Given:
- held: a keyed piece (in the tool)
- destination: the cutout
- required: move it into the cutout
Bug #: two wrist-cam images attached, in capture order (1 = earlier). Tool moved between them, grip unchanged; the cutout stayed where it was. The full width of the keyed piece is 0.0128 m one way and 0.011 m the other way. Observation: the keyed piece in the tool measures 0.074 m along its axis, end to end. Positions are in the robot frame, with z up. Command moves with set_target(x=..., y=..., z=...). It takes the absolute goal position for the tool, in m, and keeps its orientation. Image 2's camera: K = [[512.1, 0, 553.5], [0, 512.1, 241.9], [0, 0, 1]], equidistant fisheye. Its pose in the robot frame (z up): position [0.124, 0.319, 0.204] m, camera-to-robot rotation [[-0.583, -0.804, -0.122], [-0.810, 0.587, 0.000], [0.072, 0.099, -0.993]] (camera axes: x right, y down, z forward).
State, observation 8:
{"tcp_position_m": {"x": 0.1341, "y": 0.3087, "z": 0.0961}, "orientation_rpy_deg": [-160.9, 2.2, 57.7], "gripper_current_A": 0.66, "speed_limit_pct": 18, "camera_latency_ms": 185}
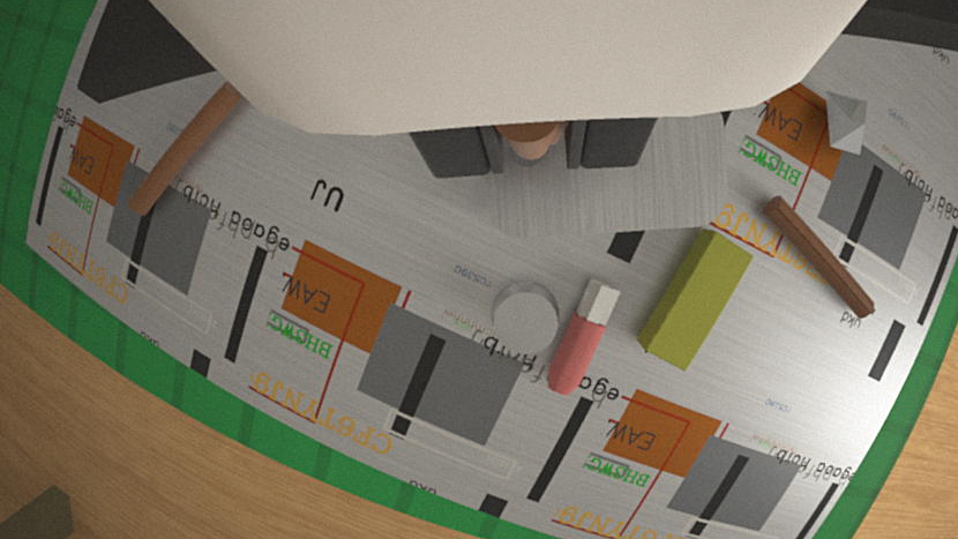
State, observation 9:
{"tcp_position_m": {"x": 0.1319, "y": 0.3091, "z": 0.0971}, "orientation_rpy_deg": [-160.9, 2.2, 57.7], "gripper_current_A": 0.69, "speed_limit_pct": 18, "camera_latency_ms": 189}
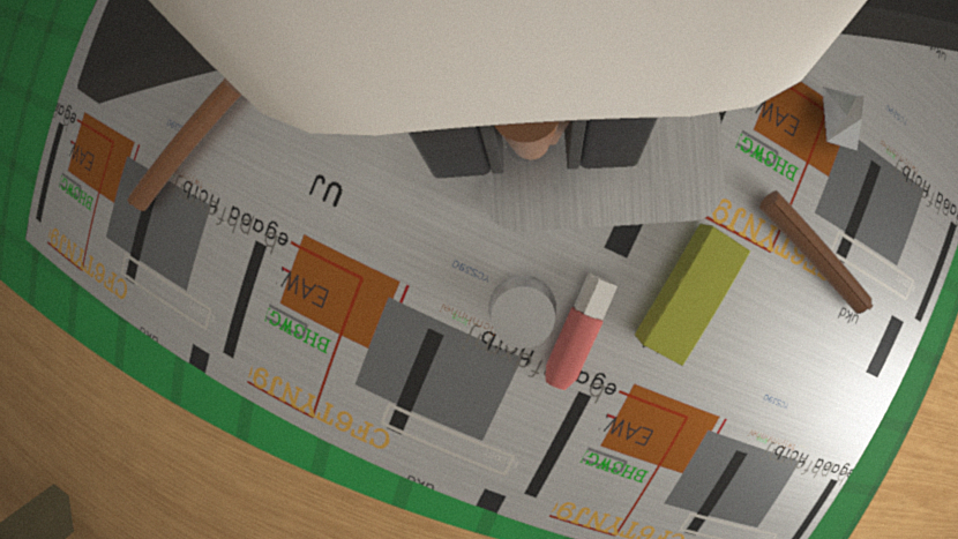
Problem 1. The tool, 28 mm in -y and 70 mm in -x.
set_target(x=0.0619, y=0.2811, z=0.0971)
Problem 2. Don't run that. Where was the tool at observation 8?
{"x": 0.1341, "y": 0.3087, "z": 0.0961}
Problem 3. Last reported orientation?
[-160.9, 2.2, 57.7]
